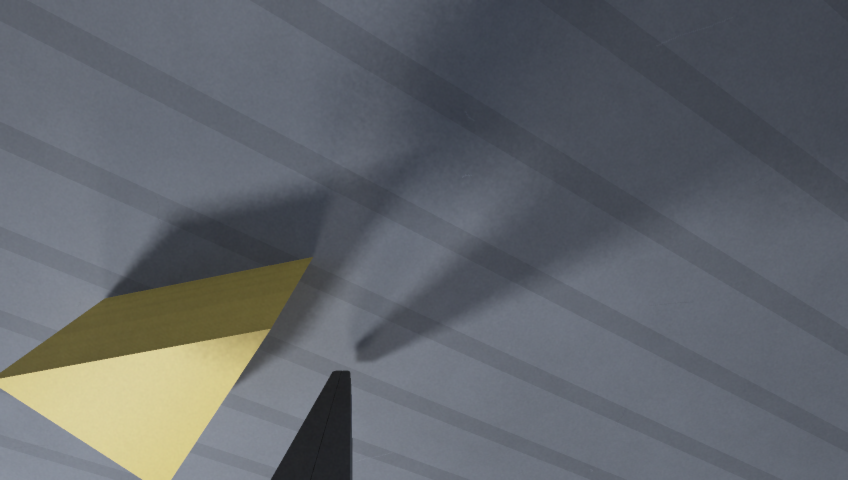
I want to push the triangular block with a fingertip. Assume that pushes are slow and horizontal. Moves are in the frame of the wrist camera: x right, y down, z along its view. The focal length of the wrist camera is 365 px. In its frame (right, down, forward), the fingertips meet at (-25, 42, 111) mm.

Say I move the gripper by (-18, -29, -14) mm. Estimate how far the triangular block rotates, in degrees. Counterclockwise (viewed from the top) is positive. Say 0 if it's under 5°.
26
